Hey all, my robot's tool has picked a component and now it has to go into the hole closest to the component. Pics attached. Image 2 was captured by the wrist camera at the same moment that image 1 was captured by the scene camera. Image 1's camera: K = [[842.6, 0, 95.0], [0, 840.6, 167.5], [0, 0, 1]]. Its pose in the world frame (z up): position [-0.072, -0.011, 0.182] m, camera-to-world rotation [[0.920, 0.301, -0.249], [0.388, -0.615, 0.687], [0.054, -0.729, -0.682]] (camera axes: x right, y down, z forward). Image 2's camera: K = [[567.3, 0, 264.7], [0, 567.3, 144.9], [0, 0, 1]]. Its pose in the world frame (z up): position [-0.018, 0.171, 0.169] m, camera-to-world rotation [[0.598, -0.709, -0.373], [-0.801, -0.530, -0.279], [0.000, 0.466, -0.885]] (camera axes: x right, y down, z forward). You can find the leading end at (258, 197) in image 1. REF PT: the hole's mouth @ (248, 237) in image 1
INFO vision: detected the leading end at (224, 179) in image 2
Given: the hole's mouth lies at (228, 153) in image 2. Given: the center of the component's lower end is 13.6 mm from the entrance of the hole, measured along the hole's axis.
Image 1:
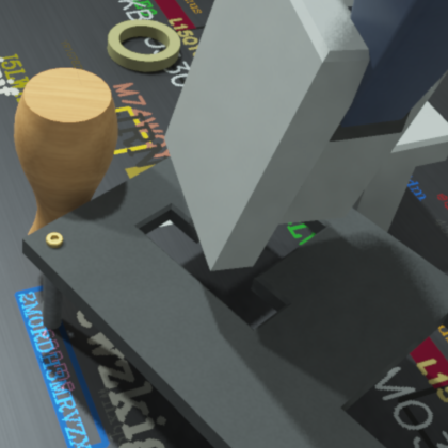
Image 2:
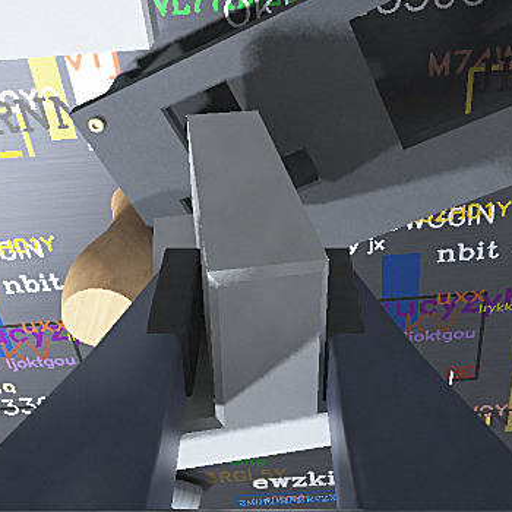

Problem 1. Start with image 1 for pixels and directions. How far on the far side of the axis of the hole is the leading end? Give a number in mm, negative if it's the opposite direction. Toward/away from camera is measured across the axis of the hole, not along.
0.1
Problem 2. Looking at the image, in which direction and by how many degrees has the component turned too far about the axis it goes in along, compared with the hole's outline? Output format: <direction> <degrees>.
clockwise 26
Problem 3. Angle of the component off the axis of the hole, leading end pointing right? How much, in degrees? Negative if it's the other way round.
-9
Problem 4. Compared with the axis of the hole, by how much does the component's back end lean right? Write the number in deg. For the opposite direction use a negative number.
9
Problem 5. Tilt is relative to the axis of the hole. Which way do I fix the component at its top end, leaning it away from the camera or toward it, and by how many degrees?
Away from the camera, 6°
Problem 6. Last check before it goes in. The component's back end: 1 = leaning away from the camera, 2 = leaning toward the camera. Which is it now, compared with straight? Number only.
2
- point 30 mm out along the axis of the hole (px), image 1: (273, 145)
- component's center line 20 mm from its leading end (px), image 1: (288, 143)
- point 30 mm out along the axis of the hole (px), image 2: (221, 216)
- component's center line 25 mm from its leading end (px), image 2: (237, 231)
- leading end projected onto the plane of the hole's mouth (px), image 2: (227, 154)
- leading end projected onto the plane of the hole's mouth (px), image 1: (248, 236)
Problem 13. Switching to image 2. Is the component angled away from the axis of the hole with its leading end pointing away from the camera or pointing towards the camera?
away
